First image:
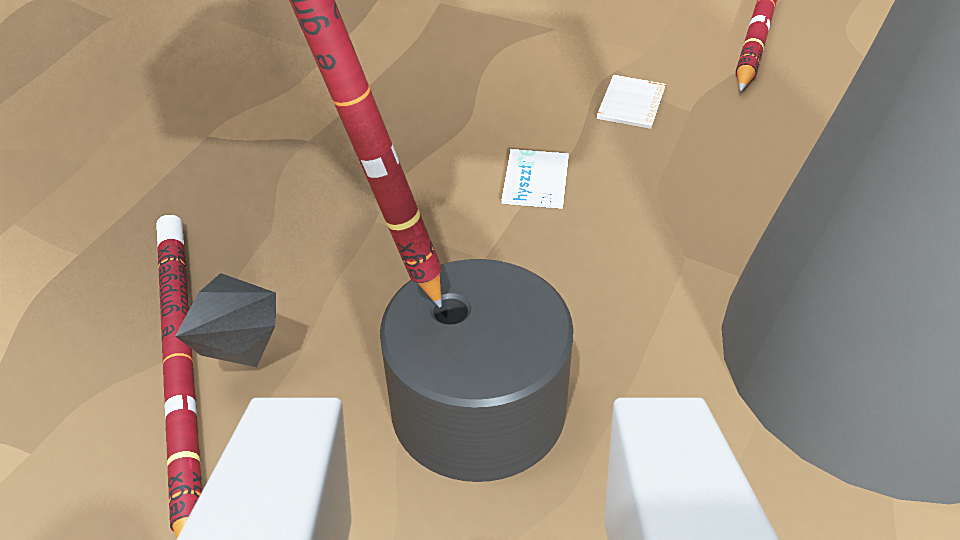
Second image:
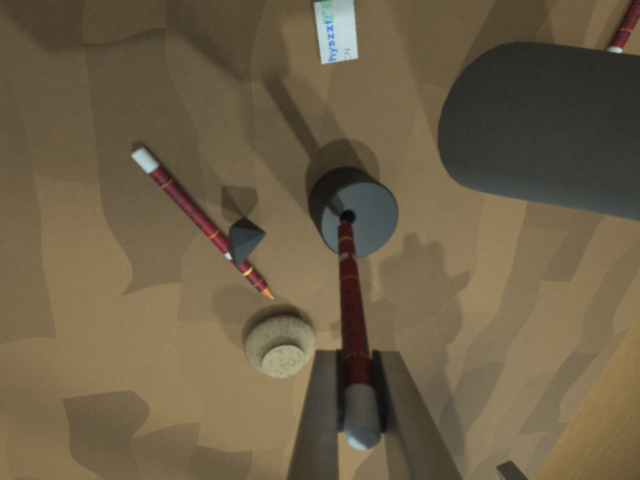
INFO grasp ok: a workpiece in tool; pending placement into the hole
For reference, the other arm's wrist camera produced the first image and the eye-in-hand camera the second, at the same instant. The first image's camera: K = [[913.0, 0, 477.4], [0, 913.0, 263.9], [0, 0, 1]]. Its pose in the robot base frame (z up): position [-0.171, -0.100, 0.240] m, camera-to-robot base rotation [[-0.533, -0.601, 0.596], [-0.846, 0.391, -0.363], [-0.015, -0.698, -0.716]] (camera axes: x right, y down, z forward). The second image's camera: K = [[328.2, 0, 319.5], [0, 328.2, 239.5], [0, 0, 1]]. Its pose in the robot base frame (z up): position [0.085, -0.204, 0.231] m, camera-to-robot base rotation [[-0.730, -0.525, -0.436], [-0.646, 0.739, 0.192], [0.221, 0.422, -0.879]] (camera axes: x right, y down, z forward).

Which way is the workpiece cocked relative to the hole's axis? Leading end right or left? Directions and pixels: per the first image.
Right
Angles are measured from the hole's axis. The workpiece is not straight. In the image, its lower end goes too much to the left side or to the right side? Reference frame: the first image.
right
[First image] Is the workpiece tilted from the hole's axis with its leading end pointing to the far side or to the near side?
Near side
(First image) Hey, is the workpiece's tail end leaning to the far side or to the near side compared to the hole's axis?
Far side
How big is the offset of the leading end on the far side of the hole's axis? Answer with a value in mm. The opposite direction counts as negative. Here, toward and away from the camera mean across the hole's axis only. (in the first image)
-0.1
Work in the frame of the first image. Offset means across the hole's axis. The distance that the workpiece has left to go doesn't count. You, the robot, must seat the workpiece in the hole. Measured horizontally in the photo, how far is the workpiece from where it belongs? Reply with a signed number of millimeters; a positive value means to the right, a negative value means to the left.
-3.0 mm
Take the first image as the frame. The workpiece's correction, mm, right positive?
3.0 mm
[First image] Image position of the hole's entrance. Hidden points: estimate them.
(450, 308)
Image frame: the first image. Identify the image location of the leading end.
(440, 306)
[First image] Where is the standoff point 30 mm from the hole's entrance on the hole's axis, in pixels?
(446, 235)
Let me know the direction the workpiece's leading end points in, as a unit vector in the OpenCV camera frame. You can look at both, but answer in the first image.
[0.26, 0.72, 0.65]
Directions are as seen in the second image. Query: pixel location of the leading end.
(344, 220)
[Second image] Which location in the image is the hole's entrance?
(347, 217)
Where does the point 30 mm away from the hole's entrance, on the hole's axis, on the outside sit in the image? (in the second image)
(363, 236)
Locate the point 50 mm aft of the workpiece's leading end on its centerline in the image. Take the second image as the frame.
(347, 258)
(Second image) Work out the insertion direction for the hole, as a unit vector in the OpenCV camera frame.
[-0.22, -0.42, 0.88]
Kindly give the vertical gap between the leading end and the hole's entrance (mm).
1.6 mm
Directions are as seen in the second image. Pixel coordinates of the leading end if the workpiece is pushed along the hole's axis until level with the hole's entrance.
(343, 219)
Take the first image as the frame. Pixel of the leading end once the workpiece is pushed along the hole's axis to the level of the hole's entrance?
(440, 309)
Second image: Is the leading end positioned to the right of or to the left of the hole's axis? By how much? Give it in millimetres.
Left, 2.8 mm
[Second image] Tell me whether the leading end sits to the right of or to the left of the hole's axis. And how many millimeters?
Left, 2.8 mm
